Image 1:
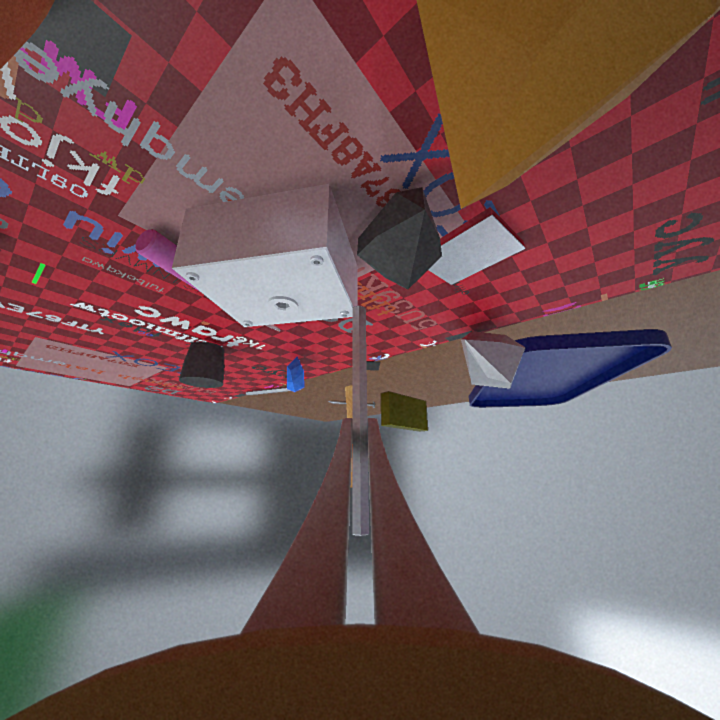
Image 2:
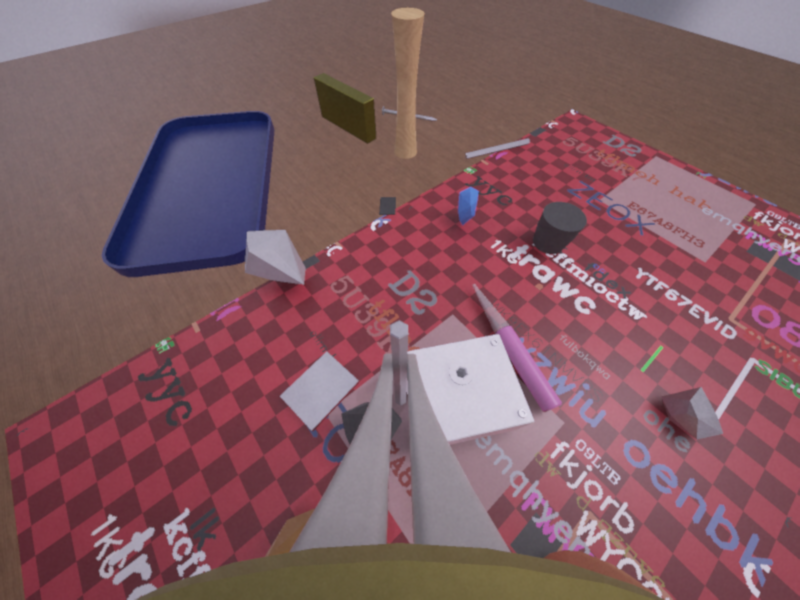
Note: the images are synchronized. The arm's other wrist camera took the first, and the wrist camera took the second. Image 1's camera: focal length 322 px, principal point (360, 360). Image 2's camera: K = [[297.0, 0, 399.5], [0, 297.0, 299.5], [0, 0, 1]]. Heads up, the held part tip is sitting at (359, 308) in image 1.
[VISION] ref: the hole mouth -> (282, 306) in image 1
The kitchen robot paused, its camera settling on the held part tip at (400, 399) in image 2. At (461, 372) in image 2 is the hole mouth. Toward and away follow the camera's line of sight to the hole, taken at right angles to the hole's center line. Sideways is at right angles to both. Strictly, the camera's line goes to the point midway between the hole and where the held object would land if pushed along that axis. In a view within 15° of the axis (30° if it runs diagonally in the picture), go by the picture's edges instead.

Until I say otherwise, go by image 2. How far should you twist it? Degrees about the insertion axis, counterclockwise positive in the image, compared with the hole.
+11
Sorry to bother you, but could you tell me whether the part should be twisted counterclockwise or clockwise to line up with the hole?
Counterclockwise
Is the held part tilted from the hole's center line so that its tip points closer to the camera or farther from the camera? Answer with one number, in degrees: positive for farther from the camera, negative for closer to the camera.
-1
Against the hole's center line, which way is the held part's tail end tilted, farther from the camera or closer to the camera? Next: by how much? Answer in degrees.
farther, 1°
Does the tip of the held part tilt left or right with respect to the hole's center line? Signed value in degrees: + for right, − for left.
+1
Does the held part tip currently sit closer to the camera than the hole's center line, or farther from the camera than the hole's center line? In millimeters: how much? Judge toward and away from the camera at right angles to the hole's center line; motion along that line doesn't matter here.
closer, 31.1 mm
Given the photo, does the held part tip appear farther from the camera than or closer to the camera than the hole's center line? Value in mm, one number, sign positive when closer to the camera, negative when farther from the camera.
+31.1
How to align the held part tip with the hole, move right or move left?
right
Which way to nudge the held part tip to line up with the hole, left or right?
right
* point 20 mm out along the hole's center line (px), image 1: (279, 344)
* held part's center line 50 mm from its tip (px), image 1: (359, 431)
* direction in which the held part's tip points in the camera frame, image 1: [-0.01, -0.95, 0.32]
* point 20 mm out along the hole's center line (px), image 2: (467, 361)
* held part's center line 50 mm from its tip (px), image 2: (400, 367)
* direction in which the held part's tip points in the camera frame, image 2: [0.01, 0.54, 0.84]
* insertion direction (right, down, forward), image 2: [0.00, 0.52, 0.86]
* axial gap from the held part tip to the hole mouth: 11.3 mm
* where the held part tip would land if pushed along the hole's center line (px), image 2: (400, 404)
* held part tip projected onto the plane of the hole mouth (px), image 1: (359, 285)
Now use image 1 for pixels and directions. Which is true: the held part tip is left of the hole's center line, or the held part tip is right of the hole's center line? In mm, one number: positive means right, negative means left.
+33.7
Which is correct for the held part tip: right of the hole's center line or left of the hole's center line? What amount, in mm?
right, 33.7 mm
